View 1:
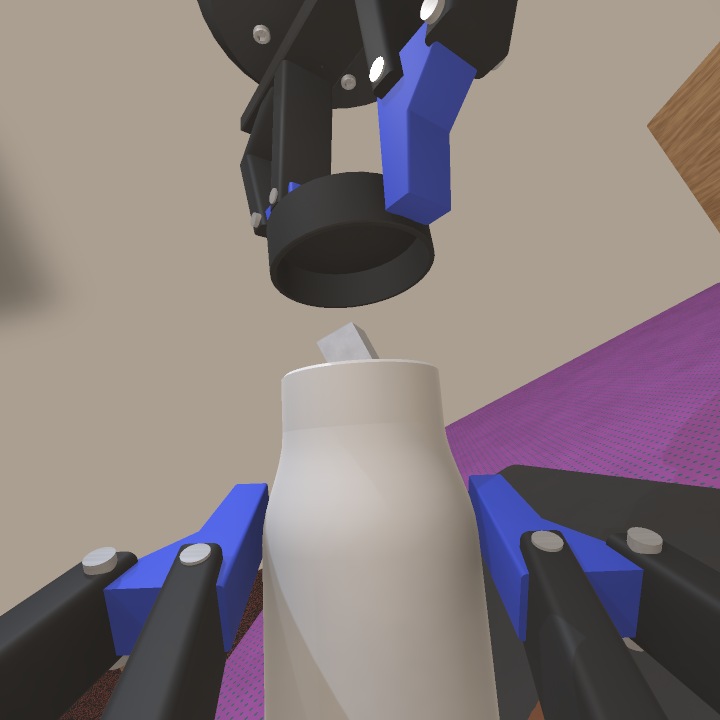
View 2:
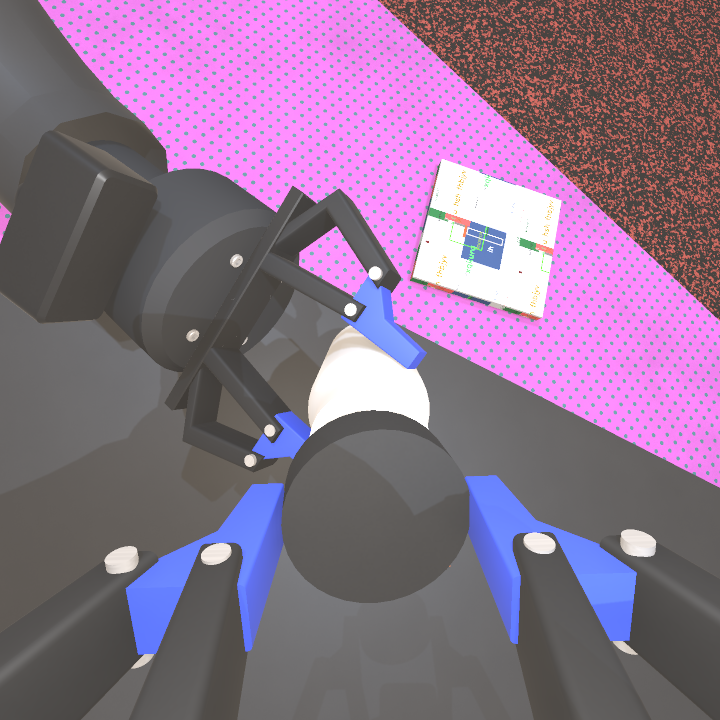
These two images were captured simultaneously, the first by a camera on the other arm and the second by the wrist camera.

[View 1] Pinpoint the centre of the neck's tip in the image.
(360, 374)
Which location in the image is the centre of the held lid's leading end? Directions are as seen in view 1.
(353, 272)
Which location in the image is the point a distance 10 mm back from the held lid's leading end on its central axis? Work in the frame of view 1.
(348, 237)
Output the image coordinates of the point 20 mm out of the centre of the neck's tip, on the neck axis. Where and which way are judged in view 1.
(354, 293)
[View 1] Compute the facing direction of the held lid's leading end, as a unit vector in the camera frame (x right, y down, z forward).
[0.14, 0.94, -0.30]
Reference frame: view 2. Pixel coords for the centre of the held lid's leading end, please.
(370, 490)
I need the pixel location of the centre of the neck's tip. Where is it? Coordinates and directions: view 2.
(369, 446)
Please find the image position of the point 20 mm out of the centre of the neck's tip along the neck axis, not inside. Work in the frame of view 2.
(370, 480)
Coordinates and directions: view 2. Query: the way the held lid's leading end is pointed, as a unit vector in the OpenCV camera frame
[-0.12, -0.21, 0.97]
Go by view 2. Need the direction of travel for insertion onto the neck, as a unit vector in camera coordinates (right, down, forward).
[0.01, -0.21, 0.98]
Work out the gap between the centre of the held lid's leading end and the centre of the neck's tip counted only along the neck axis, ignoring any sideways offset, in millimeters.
25 mm
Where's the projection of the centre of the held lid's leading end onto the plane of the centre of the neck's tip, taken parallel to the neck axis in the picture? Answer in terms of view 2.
(369, 446)
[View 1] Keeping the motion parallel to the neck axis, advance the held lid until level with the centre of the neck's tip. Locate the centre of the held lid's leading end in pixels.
(359, 374)
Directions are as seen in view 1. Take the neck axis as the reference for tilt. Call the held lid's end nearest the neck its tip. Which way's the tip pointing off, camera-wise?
Toward the camera.
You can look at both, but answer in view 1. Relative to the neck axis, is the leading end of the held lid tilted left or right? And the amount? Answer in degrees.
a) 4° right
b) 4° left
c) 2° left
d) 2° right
a
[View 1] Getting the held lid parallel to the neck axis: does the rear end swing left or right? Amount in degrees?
right, 4°
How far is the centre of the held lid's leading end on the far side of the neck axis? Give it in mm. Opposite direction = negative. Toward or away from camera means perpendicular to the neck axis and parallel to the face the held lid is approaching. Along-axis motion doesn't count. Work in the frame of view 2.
0
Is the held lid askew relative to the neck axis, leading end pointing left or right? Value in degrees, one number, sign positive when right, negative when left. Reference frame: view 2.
-7
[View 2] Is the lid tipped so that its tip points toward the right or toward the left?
Its tip points toward the left.
